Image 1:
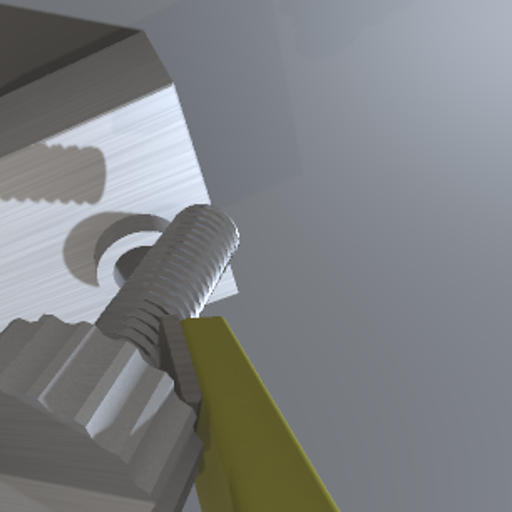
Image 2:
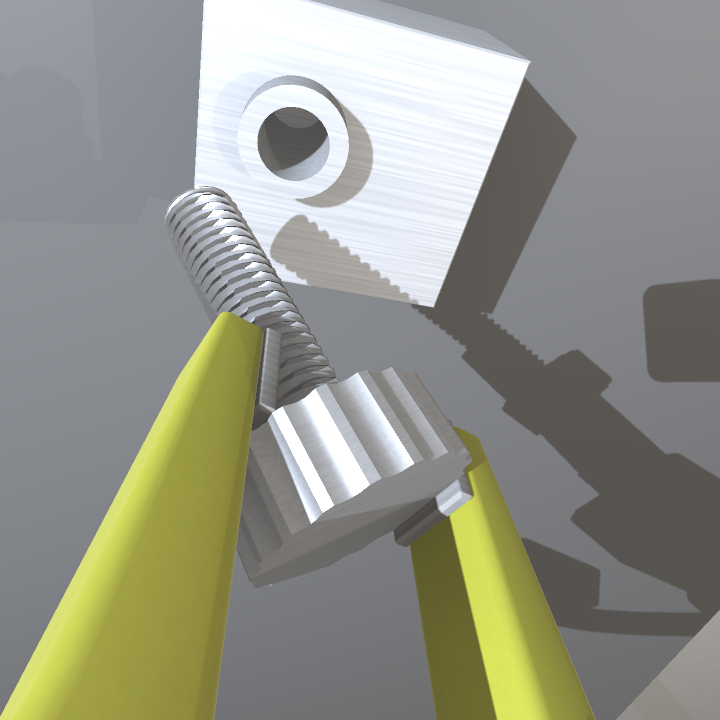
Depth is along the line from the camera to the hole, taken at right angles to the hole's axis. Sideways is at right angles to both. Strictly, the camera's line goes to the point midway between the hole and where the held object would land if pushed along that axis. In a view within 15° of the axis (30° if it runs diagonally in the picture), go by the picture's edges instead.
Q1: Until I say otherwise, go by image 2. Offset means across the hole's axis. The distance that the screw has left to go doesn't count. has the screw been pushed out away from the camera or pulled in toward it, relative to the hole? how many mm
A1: pushed out away from the camera, 12.4 mm

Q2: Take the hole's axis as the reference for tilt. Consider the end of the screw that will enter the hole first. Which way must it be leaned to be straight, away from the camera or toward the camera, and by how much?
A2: Away from the camera, 8.7°

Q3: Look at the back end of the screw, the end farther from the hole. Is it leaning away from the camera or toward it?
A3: Away

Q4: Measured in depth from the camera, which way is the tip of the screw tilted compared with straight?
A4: Toward the camera

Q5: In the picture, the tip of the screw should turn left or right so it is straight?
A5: right

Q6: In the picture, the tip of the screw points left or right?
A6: left

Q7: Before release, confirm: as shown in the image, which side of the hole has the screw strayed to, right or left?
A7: Left
